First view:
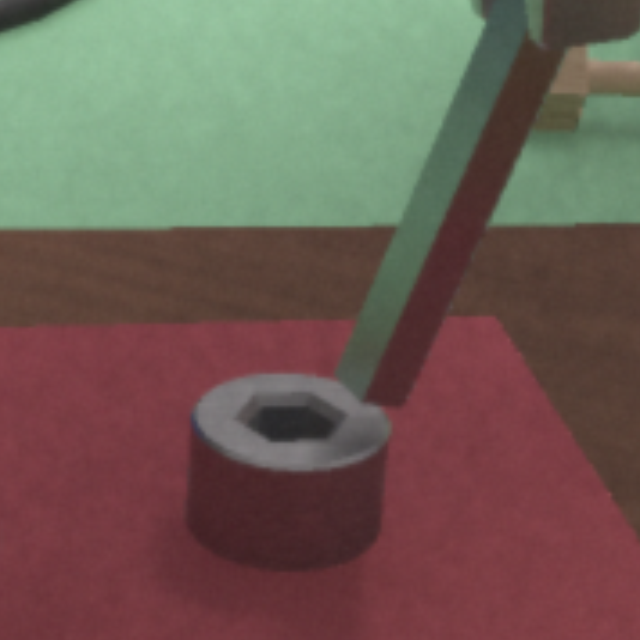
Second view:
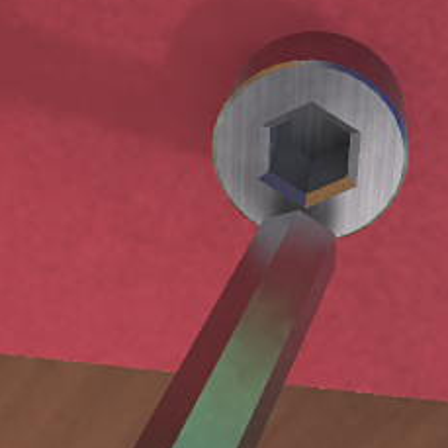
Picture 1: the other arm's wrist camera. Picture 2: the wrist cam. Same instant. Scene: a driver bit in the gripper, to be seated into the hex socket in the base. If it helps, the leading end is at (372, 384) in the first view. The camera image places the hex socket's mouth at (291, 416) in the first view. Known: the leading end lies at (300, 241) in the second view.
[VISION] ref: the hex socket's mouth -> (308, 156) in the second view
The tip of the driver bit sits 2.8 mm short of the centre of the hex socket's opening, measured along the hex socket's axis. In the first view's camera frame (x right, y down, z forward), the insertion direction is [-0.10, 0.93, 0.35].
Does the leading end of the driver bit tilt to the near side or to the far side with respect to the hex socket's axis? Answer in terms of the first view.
Far side

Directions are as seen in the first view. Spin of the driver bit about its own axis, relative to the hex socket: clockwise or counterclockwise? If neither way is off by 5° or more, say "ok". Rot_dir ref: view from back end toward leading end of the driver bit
ok

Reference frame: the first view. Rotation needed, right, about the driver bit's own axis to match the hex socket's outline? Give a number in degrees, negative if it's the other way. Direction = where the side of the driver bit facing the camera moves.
-1

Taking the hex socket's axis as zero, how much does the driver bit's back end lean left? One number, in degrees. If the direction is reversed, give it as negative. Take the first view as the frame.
-15

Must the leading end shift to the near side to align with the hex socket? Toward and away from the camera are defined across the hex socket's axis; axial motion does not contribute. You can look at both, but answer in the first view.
Yes

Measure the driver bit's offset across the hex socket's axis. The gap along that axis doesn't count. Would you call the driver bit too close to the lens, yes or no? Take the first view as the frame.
No
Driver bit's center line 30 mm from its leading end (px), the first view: (501, 95)
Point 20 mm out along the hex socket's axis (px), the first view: (308, 199)
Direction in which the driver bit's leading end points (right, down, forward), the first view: [-0.35, 0.80, 0.48]
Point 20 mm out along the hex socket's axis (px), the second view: (288, 264)
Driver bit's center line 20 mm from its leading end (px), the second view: (215, 410)
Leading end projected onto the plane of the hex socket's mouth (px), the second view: (303, 227)
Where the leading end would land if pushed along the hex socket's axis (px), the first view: (369, 414)
